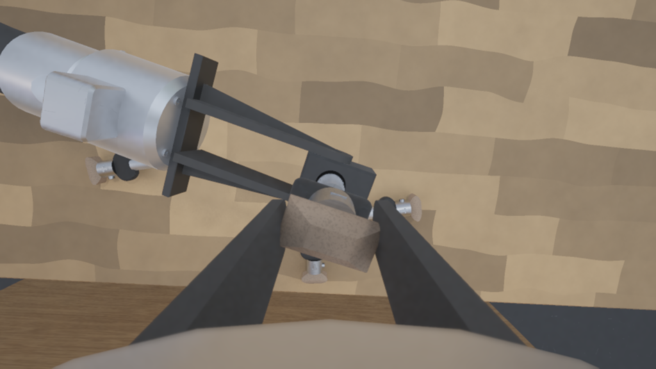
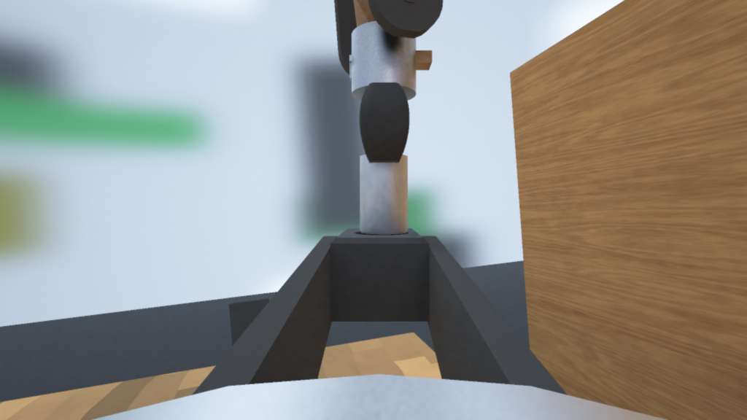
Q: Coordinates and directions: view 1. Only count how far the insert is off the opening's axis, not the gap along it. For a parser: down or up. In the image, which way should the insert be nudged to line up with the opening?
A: up

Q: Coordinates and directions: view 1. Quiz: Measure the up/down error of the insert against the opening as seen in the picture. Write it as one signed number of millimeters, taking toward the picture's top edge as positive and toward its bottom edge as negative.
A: -0.8 mm

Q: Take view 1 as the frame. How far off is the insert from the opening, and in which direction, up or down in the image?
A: 0.8 mm down
